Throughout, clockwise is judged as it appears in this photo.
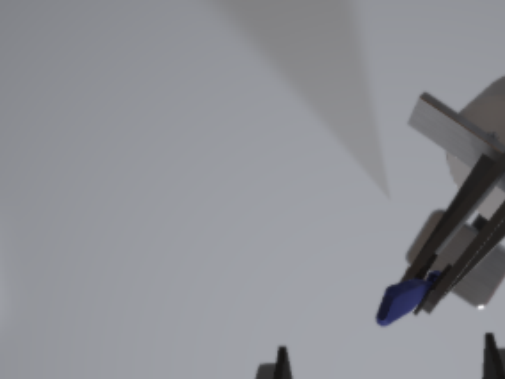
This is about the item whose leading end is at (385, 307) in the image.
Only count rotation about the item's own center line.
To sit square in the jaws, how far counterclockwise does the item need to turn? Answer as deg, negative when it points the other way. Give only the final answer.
-15
